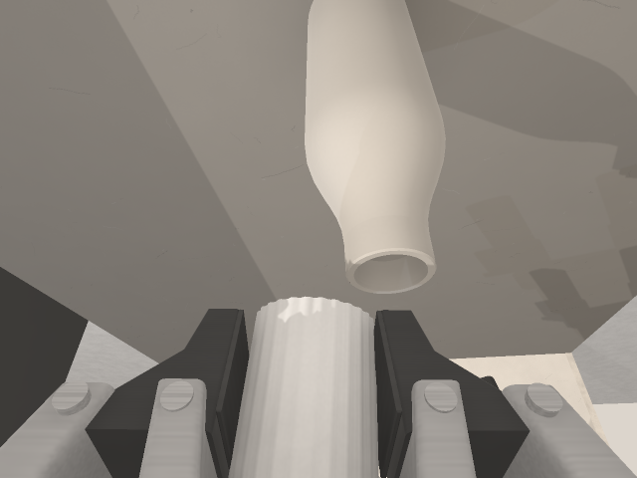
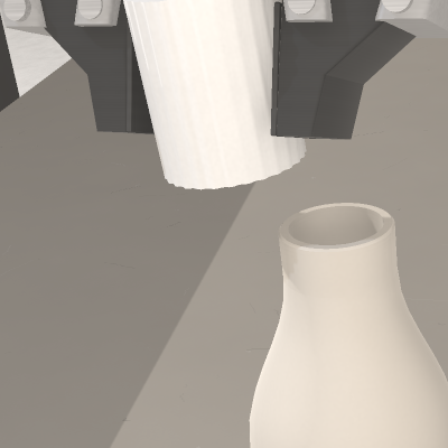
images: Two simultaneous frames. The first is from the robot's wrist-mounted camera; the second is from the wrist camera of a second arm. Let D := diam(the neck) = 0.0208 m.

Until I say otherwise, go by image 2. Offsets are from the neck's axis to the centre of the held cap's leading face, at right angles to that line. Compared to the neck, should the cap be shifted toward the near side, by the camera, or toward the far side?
Toward the near side, 5.8 mm.
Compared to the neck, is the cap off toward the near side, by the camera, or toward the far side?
Toward the far side, 5.8 mm.
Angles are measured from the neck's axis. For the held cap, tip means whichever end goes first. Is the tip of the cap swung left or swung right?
It's swung right.
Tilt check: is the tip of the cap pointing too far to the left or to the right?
right
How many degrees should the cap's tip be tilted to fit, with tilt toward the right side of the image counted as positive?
-4°
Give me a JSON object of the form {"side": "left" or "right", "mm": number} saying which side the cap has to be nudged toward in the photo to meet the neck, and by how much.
{"side": "right", "mm": 16.6}
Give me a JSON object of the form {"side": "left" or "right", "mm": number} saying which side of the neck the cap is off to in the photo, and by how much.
{"side": "left", "mm": 16.6}
